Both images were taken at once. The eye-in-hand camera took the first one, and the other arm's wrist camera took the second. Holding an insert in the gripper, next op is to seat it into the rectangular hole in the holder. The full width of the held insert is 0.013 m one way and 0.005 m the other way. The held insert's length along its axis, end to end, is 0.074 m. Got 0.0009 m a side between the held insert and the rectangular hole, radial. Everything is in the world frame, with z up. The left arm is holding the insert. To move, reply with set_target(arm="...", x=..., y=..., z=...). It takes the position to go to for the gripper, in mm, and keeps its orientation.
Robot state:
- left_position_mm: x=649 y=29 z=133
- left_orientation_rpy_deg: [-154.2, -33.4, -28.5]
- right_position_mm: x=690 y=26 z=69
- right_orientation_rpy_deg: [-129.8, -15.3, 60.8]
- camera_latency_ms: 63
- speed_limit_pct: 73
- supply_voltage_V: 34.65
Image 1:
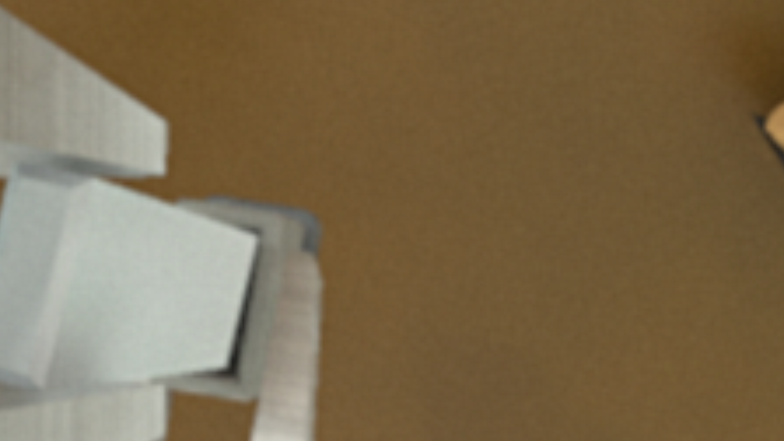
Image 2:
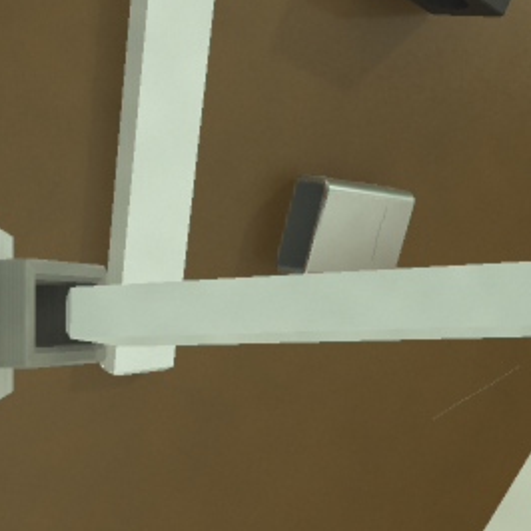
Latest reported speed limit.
73%
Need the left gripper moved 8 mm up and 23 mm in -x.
set_target(arm="left", x=626, y=29, z=141)
